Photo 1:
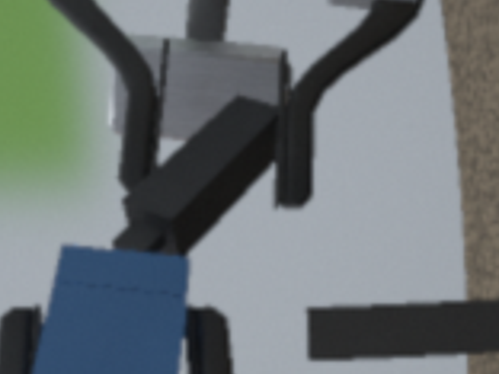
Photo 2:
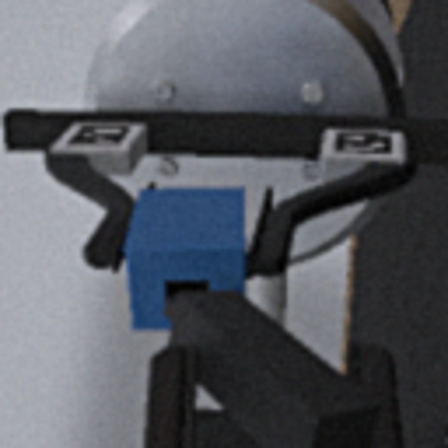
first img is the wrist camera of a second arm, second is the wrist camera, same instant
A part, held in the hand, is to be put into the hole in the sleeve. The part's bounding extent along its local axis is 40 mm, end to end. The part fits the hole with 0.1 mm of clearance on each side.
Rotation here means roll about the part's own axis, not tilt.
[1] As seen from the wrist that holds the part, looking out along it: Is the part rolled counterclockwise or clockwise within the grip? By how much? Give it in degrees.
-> 15 degrees clockwise
